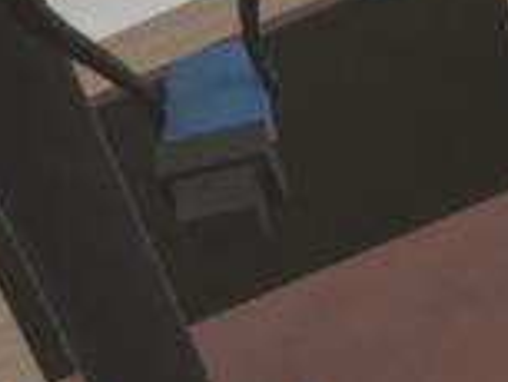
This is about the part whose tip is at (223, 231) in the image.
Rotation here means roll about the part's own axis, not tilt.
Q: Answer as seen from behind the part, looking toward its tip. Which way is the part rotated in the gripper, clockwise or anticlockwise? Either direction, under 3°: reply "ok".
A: anticlockwise

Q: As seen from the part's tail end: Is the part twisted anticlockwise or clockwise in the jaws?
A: anticlockwise

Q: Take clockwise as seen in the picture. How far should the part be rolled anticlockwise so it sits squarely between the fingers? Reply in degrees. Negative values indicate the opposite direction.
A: 6
